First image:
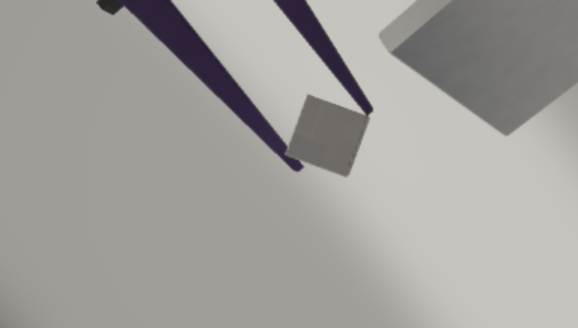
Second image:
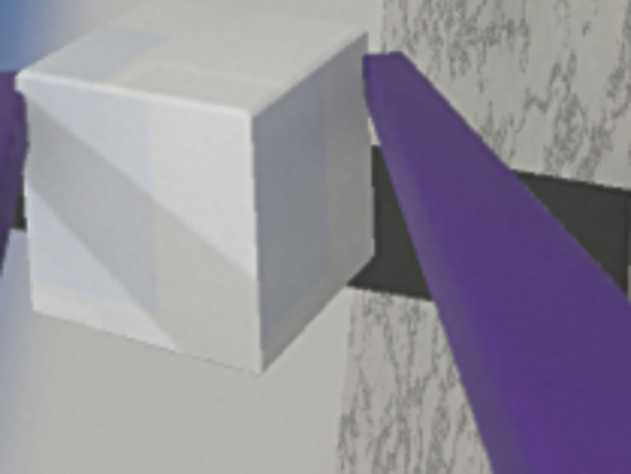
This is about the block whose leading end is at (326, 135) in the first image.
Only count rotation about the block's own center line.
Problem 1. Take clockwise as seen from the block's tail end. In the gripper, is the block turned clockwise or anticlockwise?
Clockwise

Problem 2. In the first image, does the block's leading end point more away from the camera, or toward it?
Toward

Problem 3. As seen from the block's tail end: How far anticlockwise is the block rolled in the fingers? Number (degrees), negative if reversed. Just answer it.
-31

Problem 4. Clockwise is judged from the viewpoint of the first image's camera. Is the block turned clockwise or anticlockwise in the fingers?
Anticlockwise
